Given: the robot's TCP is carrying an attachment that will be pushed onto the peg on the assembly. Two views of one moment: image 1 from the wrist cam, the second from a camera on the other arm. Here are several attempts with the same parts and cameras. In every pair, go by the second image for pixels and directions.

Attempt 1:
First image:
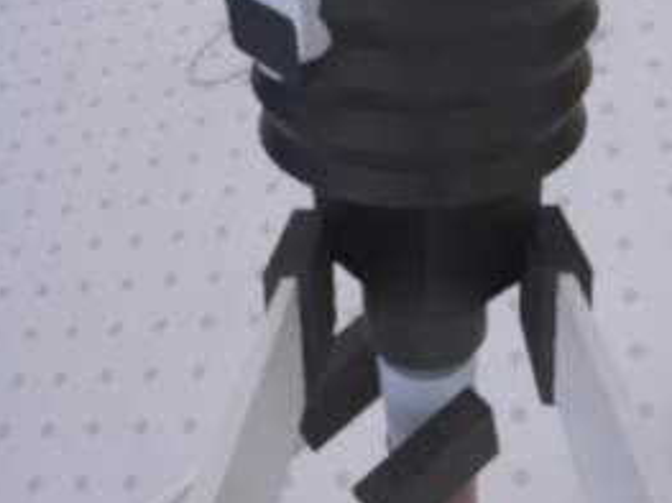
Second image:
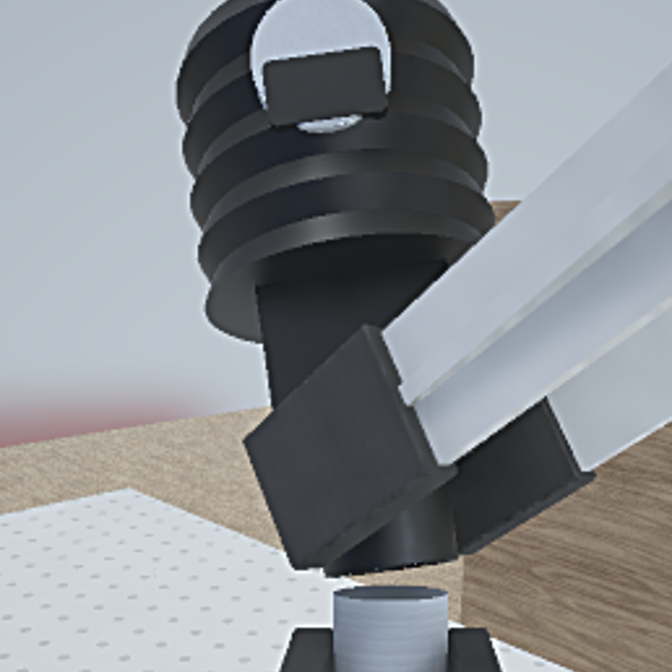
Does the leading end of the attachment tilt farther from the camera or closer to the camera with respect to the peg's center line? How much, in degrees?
closer, 8 deg
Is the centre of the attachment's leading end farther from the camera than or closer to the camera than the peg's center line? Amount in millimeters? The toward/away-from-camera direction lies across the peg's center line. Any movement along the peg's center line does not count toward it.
0 mm
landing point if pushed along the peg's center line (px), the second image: (391, 592)

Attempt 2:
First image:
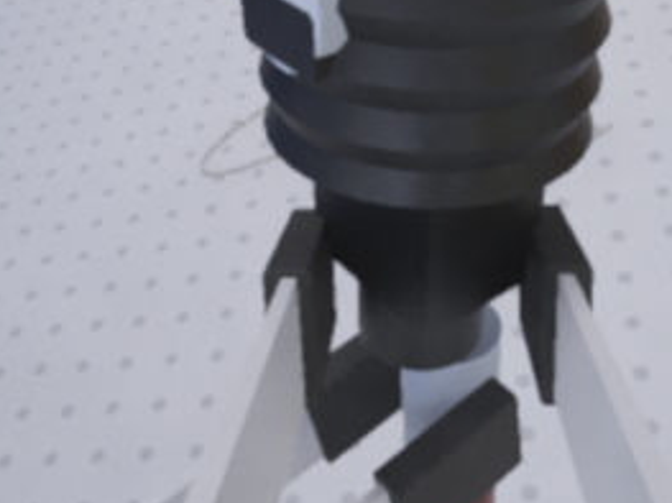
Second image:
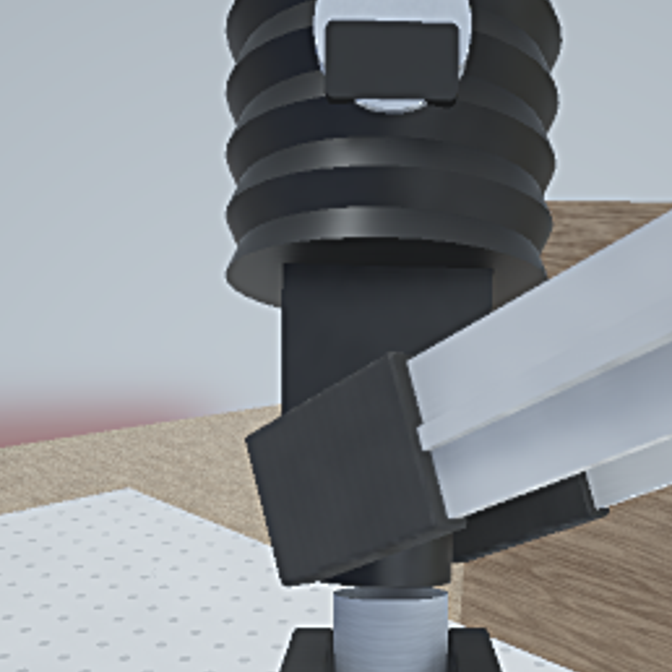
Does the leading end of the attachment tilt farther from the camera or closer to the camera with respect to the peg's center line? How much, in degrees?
closer, 2 deg
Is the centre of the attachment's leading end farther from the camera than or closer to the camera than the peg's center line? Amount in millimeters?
closer, 7 mm
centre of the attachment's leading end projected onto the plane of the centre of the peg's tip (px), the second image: (380, 597)

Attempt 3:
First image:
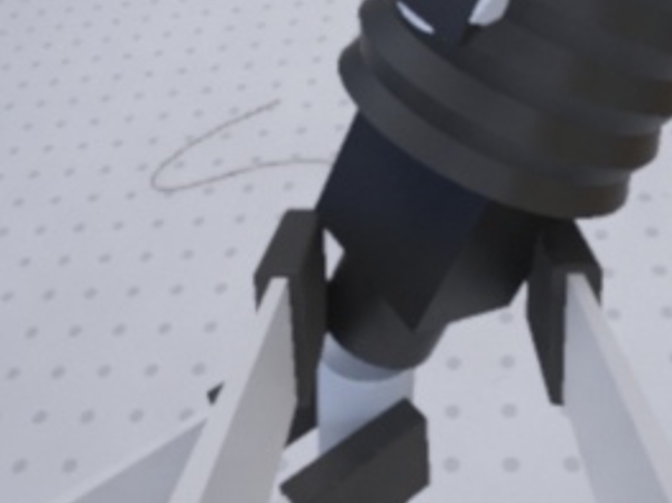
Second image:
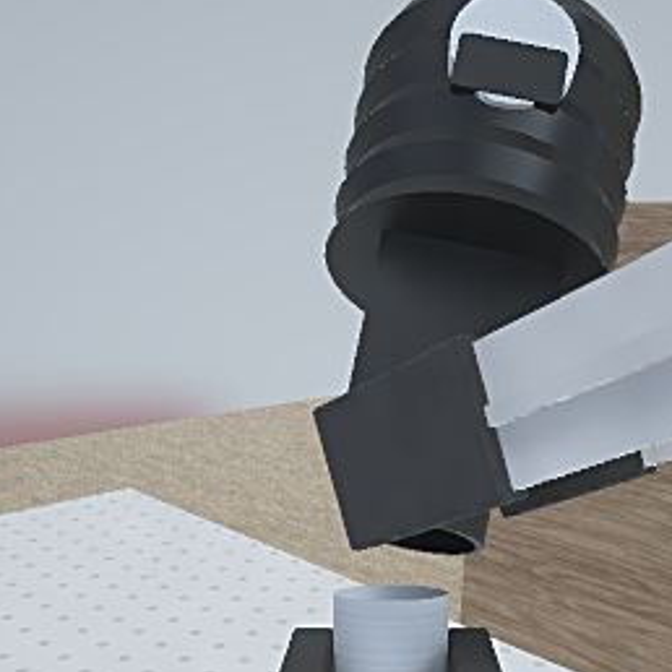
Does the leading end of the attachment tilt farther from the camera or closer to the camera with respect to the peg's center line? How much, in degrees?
closer, 17 deg
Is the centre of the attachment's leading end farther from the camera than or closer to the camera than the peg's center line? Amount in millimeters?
closer, 1 mm
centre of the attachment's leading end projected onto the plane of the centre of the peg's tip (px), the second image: (415, 593)

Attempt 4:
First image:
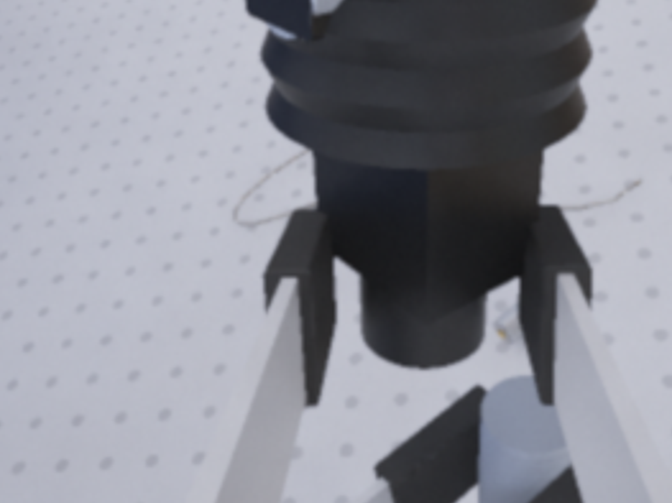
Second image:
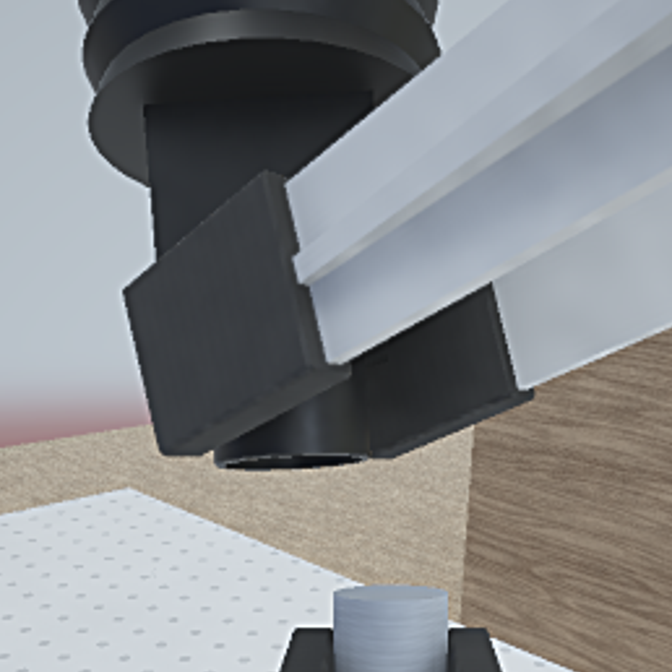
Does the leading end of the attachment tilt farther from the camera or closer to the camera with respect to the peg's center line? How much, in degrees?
closer, 4 deg
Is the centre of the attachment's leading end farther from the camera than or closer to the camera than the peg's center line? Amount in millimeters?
closer, 17 mm
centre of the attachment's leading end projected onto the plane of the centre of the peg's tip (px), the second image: (296, 606)
